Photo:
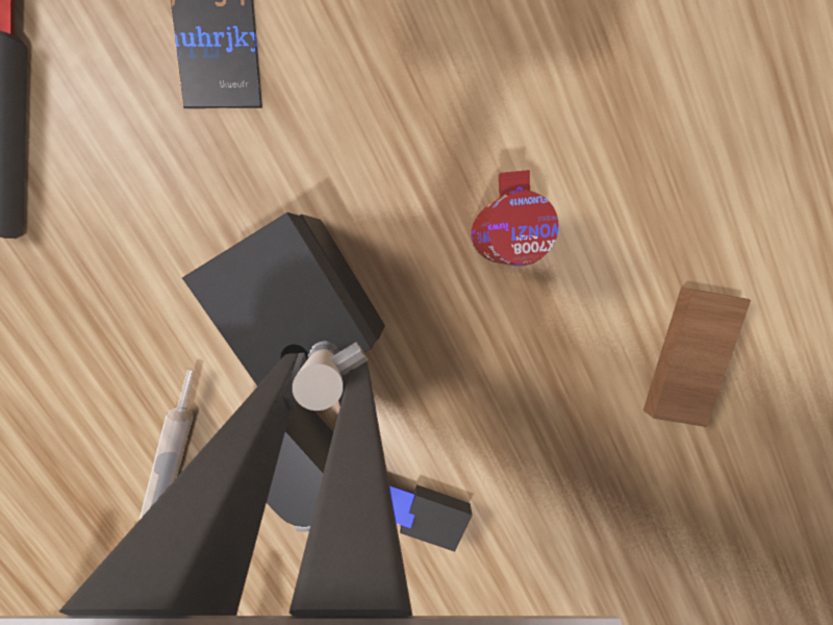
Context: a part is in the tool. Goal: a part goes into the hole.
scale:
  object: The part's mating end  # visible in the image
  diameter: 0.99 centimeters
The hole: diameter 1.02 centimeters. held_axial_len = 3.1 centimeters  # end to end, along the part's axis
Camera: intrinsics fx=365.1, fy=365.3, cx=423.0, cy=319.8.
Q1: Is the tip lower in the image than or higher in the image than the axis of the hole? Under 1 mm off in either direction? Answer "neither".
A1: Higher
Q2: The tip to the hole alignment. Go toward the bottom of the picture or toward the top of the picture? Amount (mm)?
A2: Down, 2.7 mm
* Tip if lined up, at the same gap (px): (289, 362)
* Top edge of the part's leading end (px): (323, 341)
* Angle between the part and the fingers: 33°
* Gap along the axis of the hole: 5.5 mm
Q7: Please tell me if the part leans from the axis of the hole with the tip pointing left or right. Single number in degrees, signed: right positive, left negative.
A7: -12
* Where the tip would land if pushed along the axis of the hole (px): (328, 350)
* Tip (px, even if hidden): (324, 355)
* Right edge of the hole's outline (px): (309, 358)
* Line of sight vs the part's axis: 16°
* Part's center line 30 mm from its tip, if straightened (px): (293, 388)
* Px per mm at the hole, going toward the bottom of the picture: 2.7
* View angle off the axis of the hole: 25°
